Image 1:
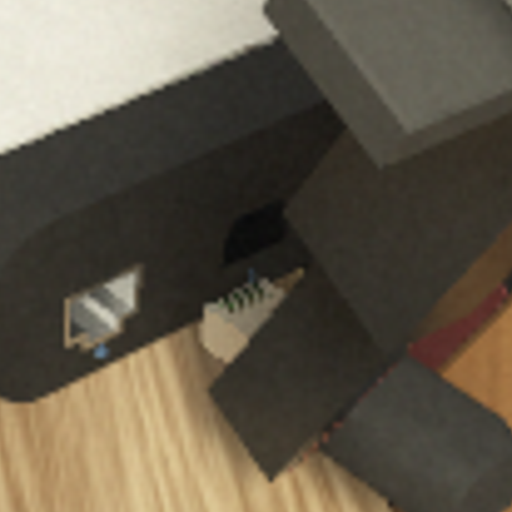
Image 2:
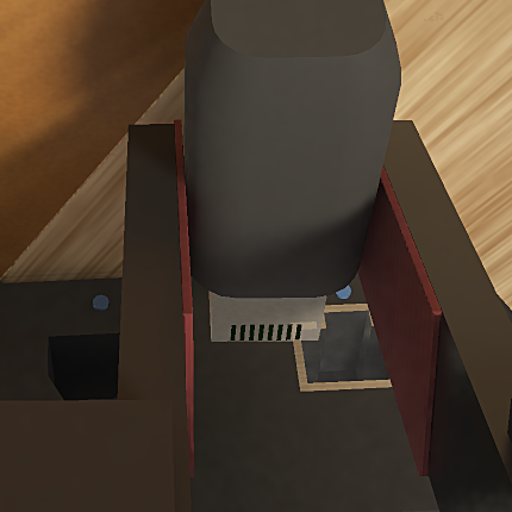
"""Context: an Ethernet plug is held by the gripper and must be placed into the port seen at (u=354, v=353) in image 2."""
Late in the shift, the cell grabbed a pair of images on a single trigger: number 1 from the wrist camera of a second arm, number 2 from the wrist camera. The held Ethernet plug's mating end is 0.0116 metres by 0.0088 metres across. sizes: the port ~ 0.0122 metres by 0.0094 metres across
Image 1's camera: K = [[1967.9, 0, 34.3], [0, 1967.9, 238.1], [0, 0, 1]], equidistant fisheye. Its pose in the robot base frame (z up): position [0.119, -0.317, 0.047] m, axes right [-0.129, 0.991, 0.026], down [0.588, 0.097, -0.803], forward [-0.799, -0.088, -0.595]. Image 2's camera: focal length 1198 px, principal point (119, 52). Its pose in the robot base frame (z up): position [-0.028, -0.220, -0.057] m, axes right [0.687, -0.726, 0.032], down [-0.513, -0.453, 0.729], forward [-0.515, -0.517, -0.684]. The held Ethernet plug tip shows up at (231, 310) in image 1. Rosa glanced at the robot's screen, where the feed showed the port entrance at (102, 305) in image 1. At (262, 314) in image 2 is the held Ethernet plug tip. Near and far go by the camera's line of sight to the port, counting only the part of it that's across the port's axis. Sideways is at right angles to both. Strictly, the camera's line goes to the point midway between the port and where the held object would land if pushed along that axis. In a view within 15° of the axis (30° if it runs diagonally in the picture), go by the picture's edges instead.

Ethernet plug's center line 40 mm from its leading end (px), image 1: (438, 454)
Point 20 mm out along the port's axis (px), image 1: (195, 378)
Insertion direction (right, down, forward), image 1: [-0.62, -0.48, 0.62]
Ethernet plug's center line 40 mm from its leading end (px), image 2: (288, 86)
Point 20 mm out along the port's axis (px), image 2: (373, 261)
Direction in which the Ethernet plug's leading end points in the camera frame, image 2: [0.04, 0.65, 0.76]
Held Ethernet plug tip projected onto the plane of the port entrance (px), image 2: (256, 376)
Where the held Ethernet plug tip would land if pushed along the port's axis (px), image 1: (166, 262)
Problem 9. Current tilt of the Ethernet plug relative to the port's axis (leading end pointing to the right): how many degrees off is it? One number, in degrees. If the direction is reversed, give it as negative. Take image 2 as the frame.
-0.7
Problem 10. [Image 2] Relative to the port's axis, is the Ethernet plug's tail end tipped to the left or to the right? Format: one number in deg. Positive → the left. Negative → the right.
-0.7
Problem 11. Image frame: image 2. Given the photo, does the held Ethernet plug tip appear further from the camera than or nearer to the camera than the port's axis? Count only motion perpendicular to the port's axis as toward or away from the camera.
Nearer
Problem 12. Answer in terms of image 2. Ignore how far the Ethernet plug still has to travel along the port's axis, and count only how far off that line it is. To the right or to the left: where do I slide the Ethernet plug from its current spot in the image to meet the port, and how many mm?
To the right, 11 mm
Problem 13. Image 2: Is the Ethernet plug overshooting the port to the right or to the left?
left
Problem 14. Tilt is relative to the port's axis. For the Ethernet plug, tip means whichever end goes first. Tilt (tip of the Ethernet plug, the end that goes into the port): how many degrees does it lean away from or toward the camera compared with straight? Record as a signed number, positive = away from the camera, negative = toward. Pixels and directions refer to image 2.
2.3°
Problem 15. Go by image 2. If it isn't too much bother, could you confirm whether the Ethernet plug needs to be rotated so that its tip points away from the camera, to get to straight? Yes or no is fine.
No
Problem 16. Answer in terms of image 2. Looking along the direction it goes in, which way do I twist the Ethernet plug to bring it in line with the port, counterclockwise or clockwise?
Twist it 2.4° counterclockwise.
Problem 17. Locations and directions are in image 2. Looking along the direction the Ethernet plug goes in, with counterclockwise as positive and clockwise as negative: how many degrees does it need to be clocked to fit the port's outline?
2.4°
